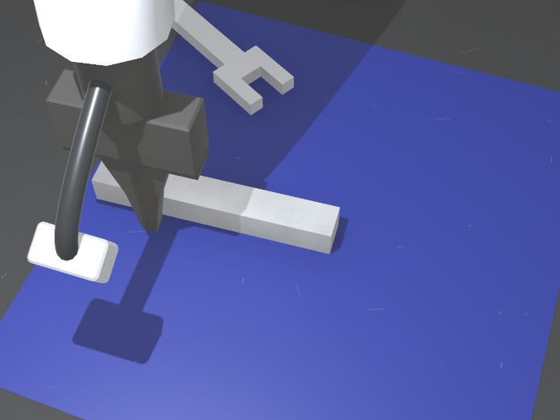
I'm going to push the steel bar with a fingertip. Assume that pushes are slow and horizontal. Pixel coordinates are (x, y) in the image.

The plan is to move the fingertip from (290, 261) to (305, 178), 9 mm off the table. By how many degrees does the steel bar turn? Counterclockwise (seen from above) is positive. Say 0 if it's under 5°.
32
